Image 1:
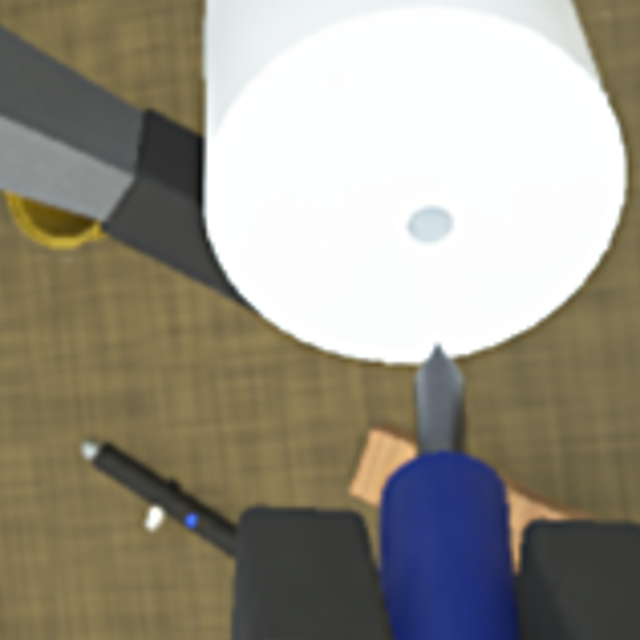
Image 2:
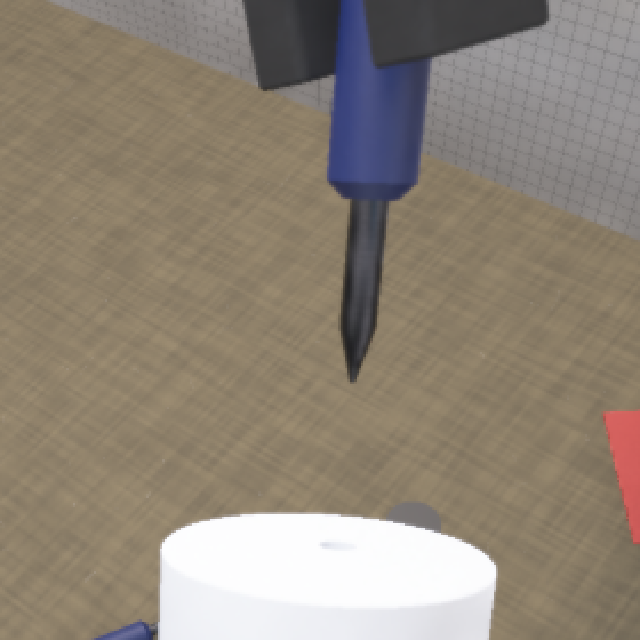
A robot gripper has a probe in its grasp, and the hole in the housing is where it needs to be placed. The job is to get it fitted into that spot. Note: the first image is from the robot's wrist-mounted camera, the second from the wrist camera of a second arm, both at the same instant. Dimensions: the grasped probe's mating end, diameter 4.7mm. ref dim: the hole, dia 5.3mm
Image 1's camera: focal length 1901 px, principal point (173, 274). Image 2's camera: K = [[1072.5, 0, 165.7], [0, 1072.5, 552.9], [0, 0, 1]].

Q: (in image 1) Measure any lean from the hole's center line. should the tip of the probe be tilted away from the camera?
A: no
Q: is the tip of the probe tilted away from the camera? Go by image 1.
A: yes
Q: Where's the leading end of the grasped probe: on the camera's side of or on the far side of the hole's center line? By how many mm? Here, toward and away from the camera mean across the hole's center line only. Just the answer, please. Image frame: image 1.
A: camera's side, 1.2 mm
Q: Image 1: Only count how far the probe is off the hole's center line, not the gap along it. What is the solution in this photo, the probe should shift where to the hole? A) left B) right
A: B
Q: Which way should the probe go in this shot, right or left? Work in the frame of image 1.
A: It should go right.
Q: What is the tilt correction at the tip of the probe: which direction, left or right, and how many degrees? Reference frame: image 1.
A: Left, 4°
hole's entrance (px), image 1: (430, 225)
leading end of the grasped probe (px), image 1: (437, 343)
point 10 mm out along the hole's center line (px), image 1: (439, 278)
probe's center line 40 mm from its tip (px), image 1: (449, 626)
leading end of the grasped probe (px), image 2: (352, 382)
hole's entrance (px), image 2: (337, 545)
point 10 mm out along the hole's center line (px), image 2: (342, 473)
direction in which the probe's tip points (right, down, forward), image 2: [-0.03, 0.93, 0.36]
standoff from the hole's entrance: 22.3 mm
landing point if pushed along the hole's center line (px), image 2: (339, 549)
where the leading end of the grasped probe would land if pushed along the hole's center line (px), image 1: (416, 217)
